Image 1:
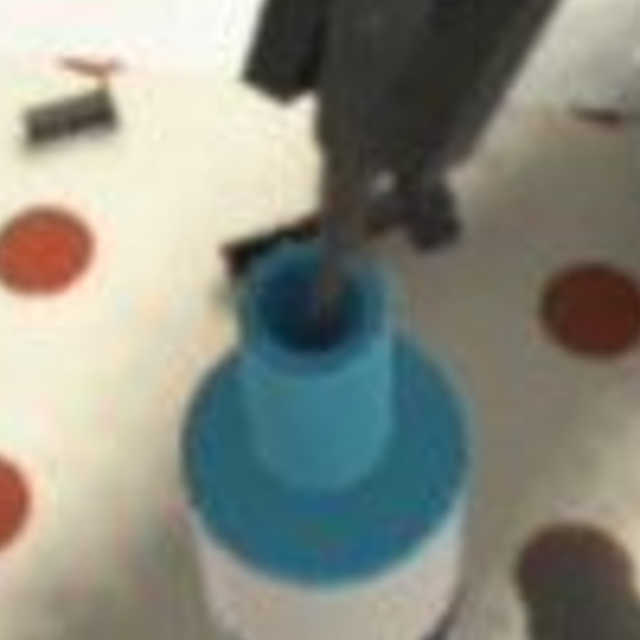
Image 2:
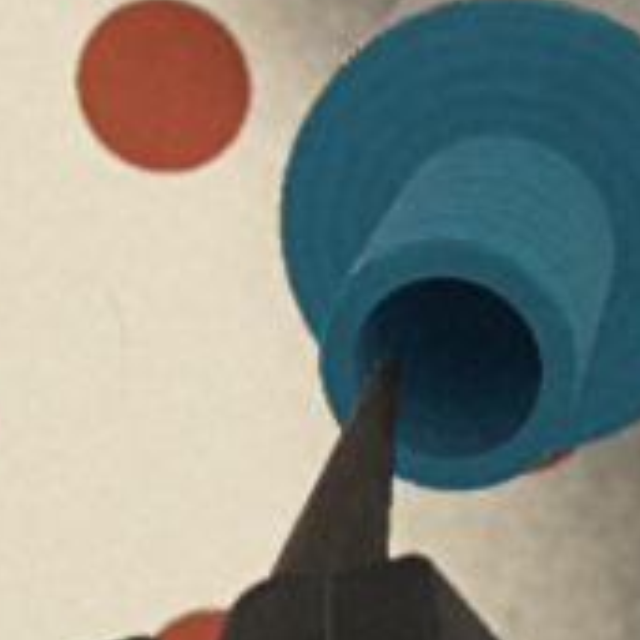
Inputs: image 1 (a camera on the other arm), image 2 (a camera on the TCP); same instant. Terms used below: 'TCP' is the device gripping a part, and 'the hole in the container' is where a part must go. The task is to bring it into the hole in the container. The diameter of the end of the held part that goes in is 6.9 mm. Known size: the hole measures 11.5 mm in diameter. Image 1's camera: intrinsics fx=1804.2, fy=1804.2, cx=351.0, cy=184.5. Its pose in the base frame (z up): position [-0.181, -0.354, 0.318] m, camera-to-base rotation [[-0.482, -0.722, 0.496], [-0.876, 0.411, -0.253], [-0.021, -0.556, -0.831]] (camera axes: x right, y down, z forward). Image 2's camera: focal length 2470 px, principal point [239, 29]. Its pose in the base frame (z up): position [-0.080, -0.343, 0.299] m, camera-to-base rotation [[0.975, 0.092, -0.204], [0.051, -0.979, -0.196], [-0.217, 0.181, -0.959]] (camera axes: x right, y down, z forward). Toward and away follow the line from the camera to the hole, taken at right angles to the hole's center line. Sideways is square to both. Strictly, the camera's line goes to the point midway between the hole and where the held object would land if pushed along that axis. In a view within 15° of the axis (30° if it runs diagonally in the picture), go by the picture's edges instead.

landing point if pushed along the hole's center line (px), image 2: [396, 350]
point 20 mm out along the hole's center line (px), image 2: [395, 486]
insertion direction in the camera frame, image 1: [0.02, 0.56, 0.83]
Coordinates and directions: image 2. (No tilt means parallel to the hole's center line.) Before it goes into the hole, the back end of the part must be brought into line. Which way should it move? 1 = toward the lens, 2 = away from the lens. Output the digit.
1
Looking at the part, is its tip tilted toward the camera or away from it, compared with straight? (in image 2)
toward
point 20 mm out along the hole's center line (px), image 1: [303, 199]
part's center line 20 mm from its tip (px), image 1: [346, 191]
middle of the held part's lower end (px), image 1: [318, 319]
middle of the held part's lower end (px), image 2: [389, 363]
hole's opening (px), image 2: [447, 368]
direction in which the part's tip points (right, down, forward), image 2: [0.19, -0.38, 0.90]
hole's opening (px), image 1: [311, 305]
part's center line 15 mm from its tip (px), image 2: [351, 502]
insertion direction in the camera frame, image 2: [0.22, -0.18, 0.96]
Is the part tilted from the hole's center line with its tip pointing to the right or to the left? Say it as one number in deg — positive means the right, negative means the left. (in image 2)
-6
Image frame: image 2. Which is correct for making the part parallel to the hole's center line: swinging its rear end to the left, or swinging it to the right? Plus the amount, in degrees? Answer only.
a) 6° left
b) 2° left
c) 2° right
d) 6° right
a
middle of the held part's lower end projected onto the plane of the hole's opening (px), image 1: [319, 332]
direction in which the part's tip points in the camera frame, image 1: [-0.14, 0.65, 0.75]
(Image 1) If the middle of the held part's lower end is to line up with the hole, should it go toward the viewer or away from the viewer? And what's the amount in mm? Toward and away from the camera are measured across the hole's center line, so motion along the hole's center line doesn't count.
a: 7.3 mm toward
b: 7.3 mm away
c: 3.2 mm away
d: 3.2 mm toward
c
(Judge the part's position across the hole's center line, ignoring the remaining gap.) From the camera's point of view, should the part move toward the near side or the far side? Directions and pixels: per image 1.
Toward the far side.
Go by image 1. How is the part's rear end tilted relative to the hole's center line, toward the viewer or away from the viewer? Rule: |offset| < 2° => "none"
away
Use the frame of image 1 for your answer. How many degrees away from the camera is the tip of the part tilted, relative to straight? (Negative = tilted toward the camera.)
-7°
